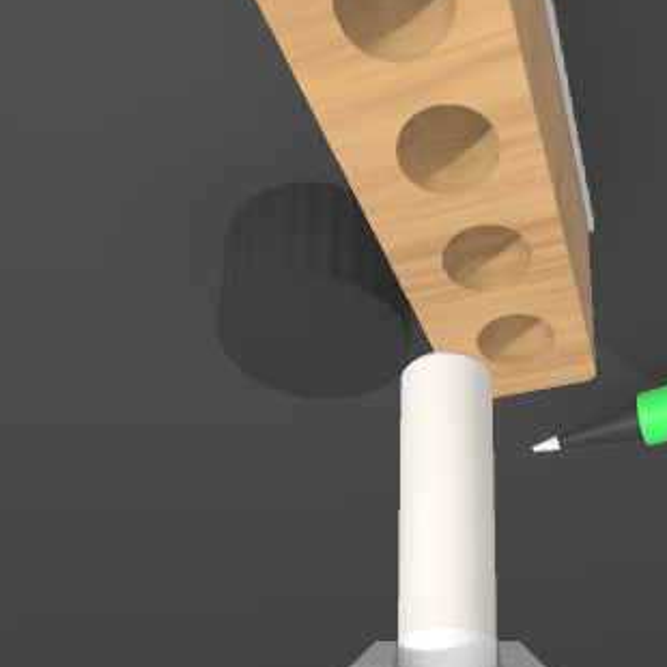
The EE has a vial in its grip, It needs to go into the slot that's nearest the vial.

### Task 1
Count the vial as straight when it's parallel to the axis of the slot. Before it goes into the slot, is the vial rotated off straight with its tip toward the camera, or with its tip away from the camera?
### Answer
It's rotated with its tip toward the camera.
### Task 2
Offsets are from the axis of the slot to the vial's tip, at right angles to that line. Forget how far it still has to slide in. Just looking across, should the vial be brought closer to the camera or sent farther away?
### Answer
closer
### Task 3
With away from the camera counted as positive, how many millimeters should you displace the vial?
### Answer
-3.5 mm
